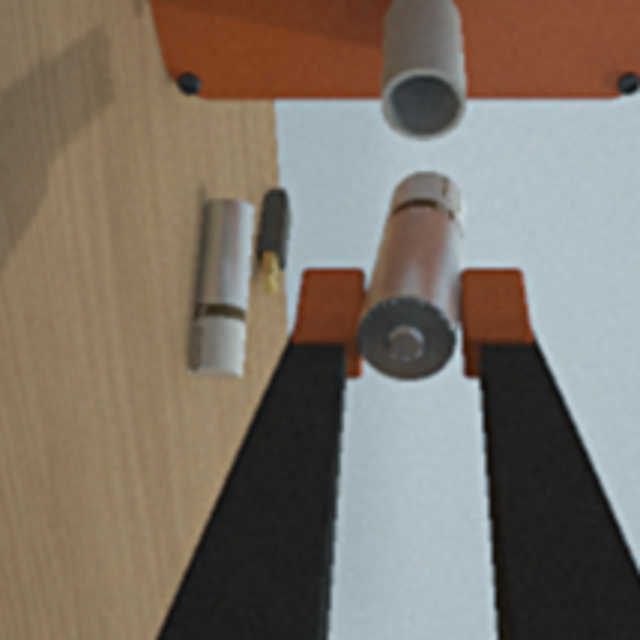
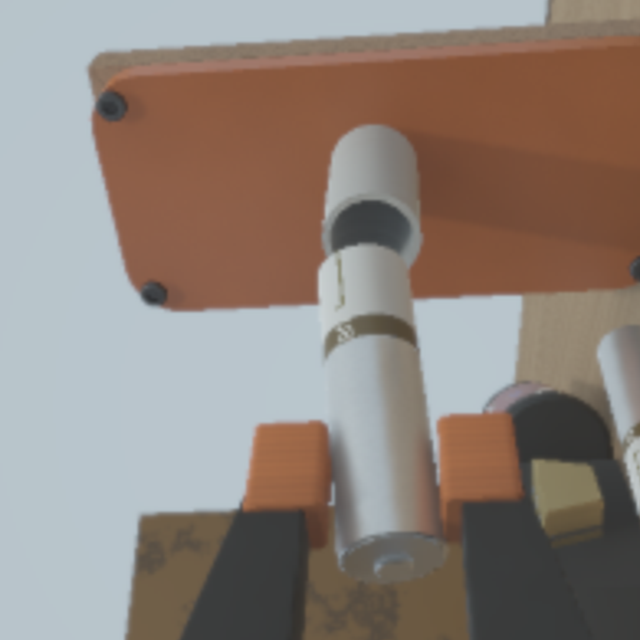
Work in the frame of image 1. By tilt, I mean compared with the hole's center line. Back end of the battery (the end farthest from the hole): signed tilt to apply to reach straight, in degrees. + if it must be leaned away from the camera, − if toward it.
19°
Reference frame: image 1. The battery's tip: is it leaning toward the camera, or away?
away
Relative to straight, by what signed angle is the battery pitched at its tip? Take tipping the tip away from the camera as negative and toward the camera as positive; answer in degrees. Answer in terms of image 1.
-19°
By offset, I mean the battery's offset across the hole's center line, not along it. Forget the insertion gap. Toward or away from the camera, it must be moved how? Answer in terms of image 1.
Toward the camera
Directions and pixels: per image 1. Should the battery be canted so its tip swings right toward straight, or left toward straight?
Left
